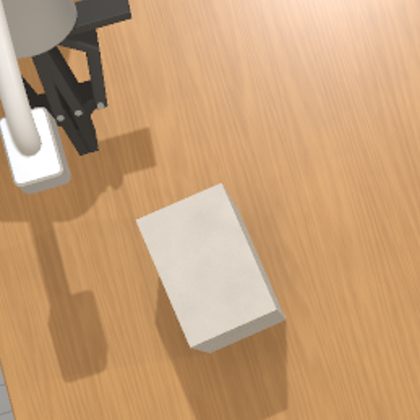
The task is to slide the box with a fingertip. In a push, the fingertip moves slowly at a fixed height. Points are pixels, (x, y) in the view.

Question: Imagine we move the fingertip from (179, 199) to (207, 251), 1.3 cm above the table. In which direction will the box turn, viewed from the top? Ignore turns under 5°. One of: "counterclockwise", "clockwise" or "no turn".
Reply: no turn

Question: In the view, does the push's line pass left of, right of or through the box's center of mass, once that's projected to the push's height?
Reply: Through it
